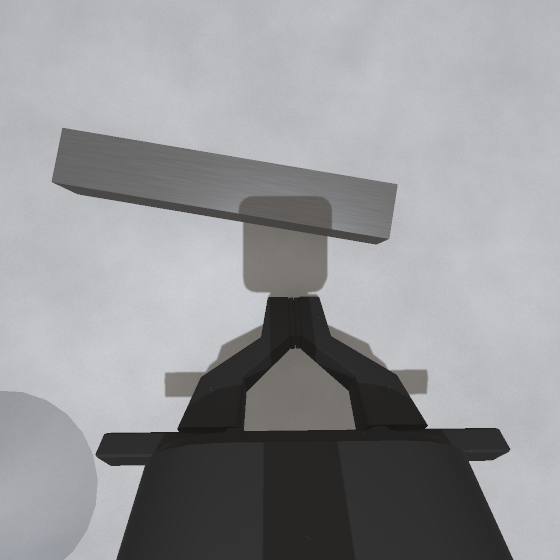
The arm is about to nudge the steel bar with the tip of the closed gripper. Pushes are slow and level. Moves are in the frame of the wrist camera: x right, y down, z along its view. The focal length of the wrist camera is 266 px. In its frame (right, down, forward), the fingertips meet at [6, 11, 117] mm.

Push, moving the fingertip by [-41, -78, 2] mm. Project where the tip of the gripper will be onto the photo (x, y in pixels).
[201, 130]

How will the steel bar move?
It slides, and turns counterclockwise by about 10° (seen from above).

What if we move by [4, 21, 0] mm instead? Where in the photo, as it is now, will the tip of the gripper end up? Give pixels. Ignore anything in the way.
[301, 351]

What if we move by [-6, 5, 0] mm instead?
[279, 314]
